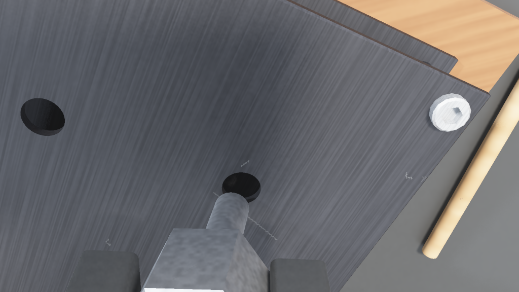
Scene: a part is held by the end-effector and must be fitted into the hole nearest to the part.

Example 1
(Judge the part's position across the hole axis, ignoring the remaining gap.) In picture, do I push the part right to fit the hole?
Yes
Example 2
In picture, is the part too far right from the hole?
No
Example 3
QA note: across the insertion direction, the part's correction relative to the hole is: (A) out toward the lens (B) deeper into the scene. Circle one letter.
A
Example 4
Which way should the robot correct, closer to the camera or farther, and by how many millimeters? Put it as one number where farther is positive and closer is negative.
-2.6 mm
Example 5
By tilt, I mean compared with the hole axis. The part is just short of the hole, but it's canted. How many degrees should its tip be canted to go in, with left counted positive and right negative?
+7°
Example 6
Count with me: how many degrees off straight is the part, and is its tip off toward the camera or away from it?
9 degrees, away from the camera.
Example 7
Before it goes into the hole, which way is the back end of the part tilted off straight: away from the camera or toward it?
The back end is tilted 9° toward the camera.
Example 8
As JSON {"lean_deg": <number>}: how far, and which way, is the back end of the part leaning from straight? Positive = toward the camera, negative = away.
{"lean_deg": 9}
